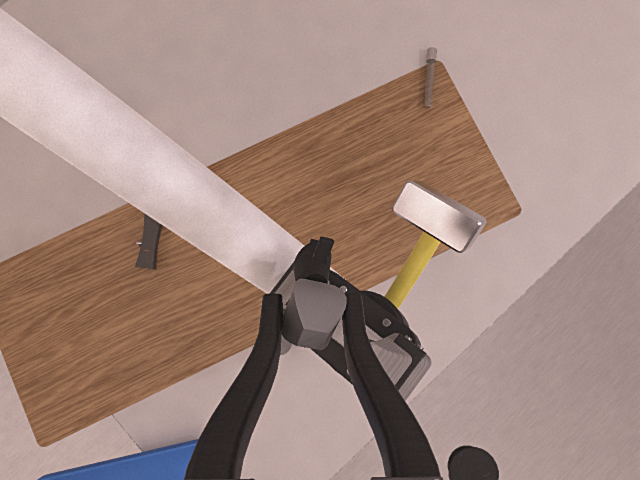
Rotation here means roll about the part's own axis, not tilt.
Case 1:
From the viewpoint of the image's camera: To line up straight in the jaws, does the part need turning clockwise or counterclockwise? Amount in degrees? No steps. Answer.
Counterclockwise, 16.4 degrees

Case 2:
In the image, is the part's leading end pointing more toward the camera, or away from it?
Away

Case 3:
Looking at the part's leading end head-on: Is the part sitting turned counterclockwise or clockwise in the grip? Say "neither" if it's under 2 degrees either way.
Counterclockwise

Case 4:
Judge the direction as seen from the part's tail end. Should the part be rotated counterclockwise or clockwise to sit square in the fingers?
Counterclockwise

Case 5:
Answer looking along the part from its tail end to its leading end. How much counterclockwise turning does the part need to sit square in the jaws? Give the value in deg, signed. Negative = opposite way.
16.4
